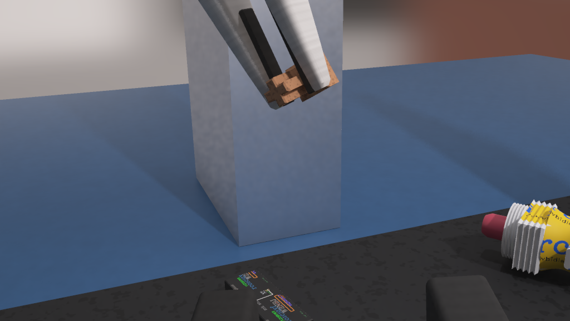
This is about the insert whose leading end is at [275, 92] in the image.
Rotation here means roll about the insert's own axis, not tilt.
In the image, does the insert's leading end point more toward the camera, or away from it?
Toward
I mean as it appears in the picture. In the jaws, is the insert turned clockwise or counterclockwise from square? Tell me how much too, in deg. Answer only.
4 degrees counterclockwise
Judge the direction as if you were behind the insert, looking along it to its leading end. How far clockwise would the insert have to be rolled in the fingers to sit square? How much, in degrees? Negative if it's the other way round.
-4
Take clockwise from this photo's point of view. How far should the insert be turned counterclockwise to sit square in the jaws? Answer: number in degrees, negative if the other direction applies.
-4
